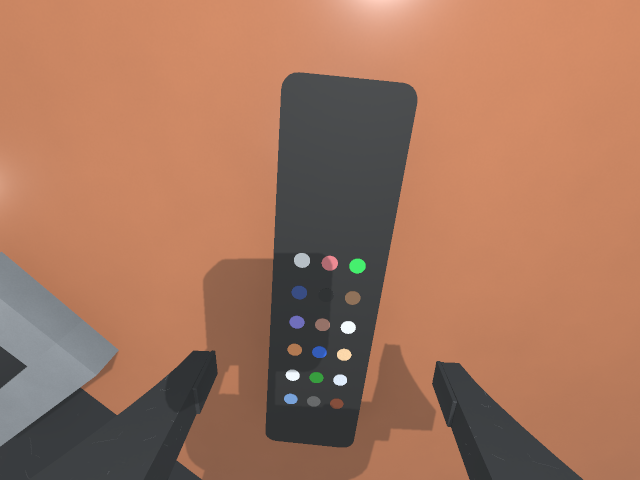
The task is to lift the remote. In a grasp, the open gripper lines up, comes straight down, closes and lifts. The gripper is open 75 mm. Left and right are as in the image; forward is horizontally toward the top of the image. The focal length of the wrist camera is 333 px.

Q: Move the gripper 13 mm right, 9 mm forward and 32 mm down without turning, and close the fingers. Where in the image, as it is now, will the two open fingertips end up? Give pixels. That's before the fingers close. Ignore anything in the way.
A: (269, 293) and (446, 301)

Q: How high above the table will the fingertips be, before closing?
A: 27 mm

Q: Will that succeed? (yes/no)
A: no
